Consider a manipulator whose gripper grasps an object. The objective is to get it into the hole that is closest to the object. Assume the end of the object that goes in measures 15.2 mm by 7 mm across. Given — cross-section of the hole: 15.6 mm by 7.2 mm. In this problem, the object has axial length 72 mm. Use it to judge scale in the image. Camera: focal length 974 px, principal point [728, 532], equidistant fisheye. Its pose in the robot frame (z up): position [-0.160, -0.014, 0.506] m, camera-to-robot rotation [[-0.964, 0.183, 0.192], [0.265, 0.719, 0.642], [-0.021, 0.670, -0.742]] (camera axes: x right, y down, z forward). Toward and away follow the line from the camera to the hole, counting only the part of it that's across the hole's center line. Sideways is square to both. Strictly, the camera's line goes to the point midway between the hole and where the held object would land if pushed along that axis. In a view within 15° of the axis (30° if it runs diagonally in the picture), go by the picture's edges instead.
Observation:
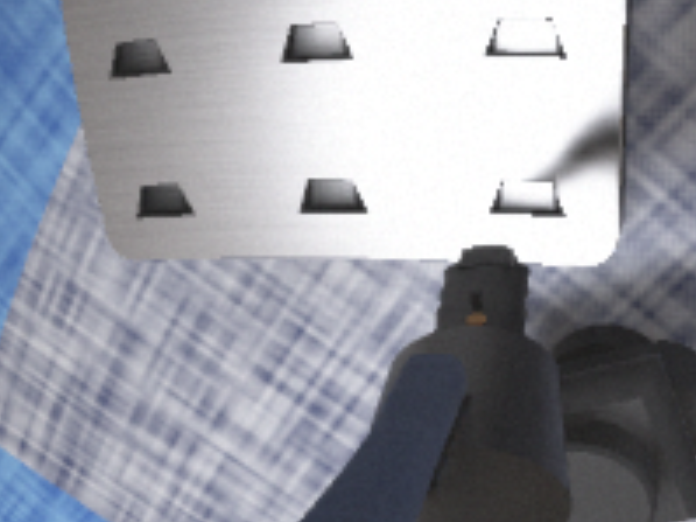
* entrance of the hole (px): [526, 198]
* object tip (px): [490, 251]
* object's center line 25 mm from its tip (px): [480, 320]
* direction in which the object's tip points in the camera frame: [-0.13, -0.71, 0.69]
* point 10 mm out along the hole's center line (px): [516, 217]
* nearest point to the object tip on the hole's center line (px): [506, 237]
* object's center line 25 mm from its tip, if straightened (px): [458, 313]
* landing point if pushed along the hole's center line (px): [511, 211]

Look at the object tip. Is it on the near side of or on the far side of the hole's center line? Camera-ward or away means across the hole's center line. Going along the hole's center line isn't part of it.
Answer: far side

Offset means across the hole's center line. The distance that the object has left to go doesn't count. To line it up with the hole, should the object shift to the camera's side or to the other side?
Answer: the camera's side

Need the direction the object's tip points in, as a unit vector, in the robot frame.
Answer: [0.12, -0.11, -0.99]

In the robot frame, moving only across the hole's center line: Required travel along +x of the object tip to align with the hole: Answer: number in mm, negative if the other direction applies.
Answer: -4.3

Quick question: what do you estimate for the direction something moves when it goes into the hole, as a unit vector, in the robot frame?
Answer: [0.00, 0.00, -1.00]

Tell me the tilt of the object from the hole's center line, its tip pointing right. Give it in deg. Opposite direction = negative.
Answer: -9

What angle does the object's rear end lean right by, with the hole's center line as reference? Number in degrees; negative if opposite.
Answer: +9

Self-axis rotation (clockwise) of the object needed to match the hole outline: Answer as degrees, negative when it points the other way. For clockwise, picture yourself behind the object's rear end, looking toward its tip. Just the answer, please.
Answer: 0

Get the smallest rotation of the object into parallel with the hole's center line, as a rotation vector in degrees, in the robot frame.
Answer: [6, 7, 0]
